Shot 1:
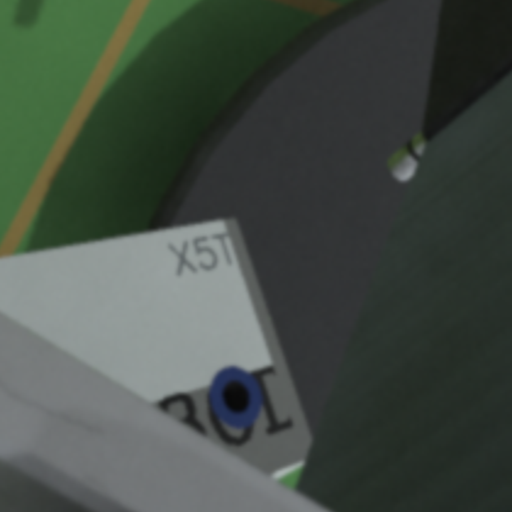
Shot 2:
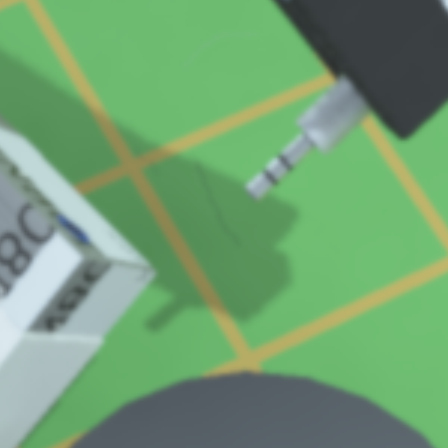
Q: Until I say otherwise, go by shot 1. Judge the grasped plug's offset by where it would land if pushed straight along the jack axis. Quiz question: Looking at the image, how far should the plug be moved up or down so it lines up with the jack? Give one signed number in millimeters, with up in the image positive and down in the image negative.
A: -11.9 mm

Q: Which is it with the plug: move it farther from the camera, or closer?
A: Move it closer to the camera, 19.2 mm.
